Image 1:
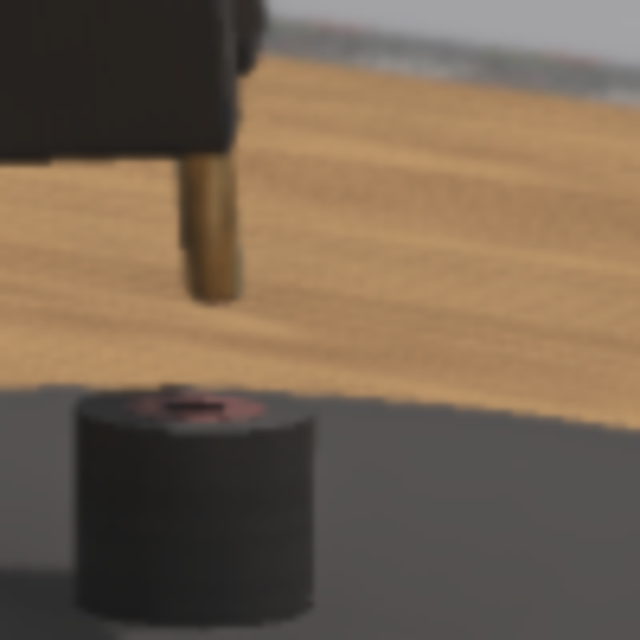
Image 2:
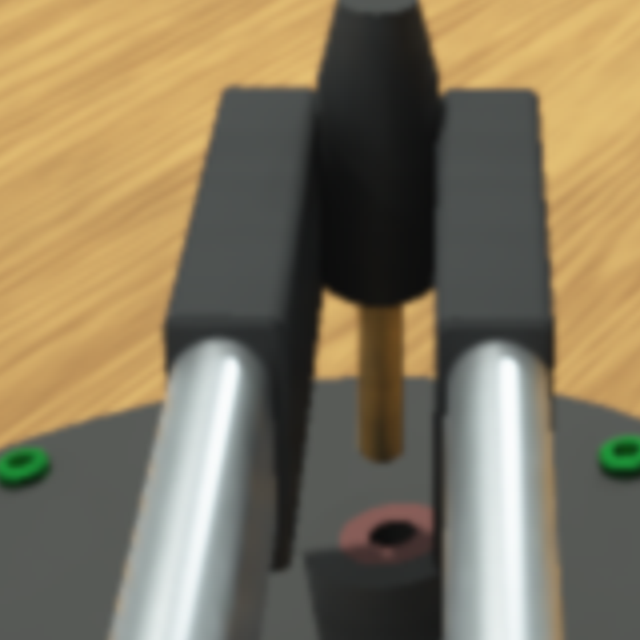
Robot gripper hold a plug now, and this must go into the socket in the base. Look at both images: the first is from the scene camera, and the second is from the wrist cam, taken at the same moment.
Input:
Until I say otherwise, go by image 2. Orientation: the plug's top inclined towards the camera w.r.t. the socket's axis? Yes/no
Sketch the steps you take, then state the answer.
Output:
If it were straight, the plug would be seen about 60° from end-on
It's seen about 54° from end-on
Its top leans 60 - 54 = 6° towards the camera, so its lower end points away from the camera
=> Yes
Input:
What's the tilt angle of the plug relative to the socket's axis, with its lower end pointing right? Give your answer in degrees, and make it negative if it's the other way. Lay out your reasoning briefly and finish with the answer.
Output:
Lower end at (381,454)
30 mm back along its center line: (379,149)
If it were straight, that would be at (330,138)
The difference has a component of 46.1 px right
At about 12.26 px/mm, that's 46.1 / 12.26 = 3.8 mm
Its top leans asin(3.8 / 30) = 7° that way, so its lower end points left
=> -7
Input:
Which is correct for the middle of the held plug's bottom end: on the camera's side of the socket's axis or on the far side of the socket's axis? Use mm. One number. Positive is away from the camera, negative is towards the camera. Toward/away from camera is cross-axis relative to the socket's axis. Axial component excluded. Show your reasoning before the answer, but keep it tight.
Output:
Image 2: lower end at (381,454), socket at (392,533)
Image 1: lower end at (215,299), socket at (194,408)
Let g be the gap along the axis, d the offset away from image 2's camera, and s the offset to the right in image 2
s ≈ 0.2 mm
In image 2 it looks 6.8 mm out along the axis: 0.85 g + 0.53 d = 6.8
In image 1 it looks 1.3 mm across the axis (right is positive): 1.0 d + 0.04 s = 1.3
Solving: g = 7.2 mm, d = 1.3 mm
=> 1.3
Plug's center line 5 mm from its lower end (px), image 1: (209,224)
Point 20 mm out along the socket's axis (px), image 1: (199,101)
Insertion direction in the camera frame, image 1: [-0.03, 0.93, 0.38]
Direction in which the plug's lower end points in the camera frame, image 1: [0.06, 0.87, 0.50]
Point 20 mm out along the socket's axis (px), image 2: (359,331)
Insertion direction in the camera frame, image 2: [0.13, 0.93, 0.34]
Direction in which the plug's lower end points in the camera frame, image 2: [-0.01, 0.91, 0.42]
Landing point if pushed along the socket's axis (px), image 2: (393,525)
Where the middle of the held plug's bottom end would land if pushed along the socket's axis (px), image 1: (213,409)
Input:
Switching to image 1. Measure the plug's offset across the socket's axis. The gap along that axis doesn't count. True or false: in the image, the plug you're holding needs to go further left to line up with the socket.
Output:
True
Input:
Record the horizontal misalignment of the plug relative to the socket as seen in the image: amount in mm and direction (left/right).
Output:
1.3 mm right
